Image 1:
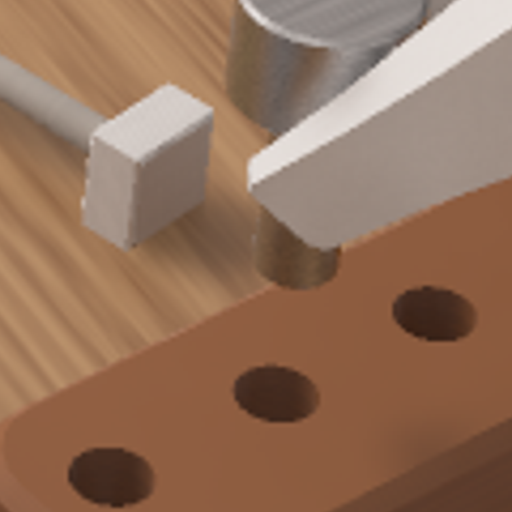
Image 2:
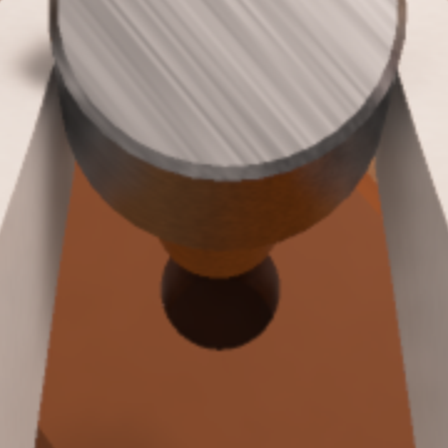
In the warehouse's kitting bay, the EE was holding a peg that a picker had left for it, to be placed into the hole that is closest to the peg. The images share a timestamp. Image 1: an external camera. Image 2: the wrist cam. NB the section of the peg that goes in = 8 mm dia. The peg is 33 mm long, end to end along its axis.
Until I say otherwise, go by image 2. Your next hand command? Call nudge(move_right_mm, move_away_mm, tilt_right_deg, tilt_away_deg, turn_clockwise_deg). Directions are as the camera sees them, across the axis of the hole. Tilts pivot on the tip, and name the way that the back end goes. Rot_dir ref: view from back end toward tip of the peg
nudge(0.1, 0.0, -1, 0, 0)
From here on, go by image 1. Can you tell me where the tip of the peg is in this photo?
(294, 267)
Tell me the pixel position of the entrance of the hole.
(276, 394)
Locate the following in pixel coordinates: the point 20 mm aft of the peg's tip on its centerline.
(317, 99)
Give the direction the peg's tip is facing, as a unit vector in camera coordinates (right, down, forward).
[0.02, 0.80, 0.60]
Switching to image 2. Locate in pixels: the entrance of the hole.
(220, 288)
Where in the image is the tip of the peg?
(218, 215)
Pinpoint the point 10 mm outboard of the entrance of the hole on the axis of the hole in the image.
(220, 245)
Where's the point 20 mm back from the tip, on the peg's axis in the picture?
(223, 97)
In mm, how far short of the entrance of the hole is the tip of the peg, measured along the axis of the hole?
16.1 mm
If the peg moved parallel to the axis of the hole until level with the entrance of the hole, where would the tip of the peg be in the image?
(218, 288)
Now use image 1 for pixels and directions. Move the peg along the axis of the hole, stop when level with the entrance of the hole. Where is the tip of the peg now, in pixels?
(276, 394)
